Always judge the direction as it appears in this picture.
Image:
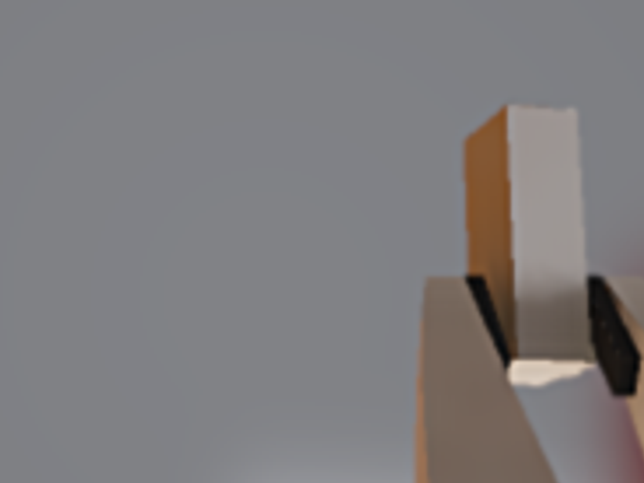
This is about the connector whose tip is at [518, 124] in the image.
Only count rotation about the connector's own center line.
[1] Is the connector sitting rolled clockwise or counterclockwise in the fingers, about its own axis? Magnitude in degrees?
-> Clockwise, 15 degrees

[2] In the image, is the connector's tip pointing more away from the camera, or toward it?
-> Away
